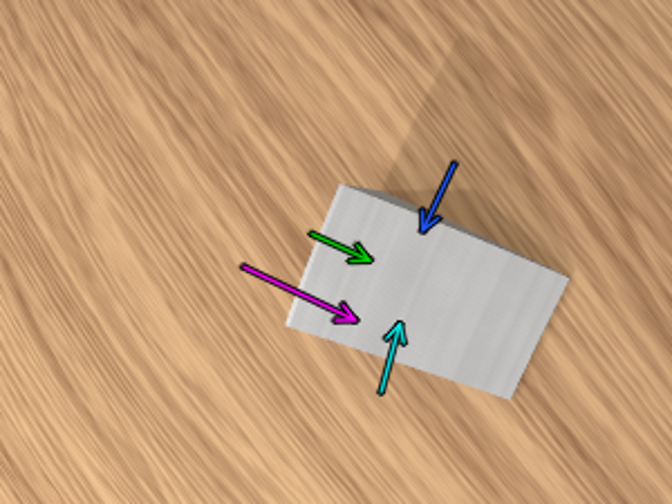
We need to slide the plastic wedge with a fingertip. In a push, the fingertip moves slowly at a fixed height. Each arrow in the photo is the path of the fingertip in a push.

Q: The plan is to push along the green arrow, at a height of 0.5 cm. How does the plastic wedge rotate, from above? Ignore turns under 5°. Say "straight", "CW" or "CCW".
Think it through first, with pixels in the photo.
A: The push goes from (311, 233) to (369, 260).
In the photo, it goes mostly right.
The center of mass is at (407, 283). Projected to the push's height, it's at (415, 281).
The push's line passes through the center of mass.
Pushing right, through the center of mass, slides it with almost no turn.
Answer: straight
